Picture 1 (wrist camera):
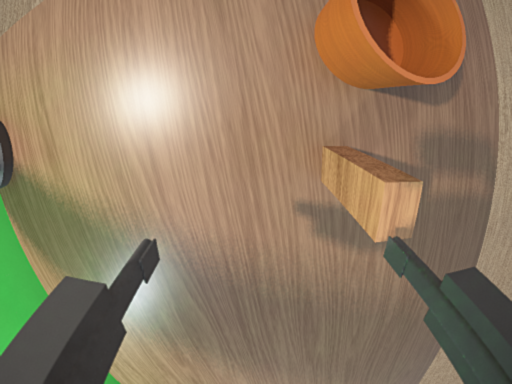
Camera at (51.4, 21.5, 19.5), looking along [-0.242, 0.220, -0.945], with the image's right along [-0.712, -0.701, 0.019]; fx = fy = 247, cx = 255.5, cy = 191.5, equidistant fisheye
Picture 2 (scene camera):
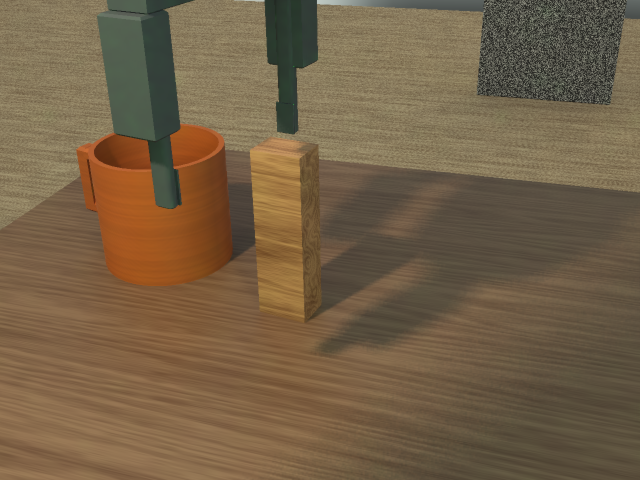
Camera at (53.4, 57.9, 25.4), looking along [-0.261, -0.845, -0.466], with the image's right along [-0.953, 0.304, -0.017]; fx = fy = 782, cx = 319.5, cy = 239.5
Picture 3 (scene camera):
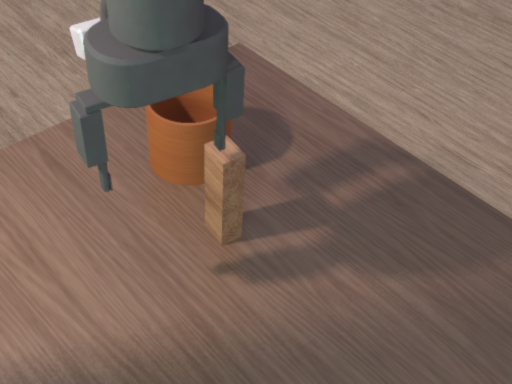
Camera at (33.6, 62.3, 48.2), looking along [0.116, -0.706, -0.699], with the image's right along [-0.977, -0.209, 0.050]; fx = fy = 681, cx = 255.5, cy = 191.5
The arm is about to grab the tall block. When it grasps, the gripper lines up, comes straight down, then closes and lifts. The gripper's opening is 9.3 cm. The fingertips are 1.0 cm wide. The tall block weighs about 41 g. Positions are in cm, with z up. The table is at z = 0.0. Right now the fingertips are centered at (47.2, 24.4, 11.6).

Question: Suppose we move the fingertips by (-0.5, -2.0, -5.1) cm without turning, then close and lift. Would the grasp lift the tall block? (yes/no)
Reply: no

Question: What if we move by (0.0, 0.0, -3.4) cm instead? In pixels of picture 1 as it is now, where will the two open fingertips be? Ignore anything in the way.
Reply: (179, 214) and (356, 214)

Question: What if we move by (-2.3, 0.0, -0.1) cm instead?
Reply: (203, 281) and (404, 271)

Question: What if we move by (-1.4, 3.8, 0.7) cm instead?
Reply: (137, 320) and (338, 324)

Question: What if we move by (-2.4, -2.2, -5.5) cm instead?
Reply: (244, 202) and (388, 201)
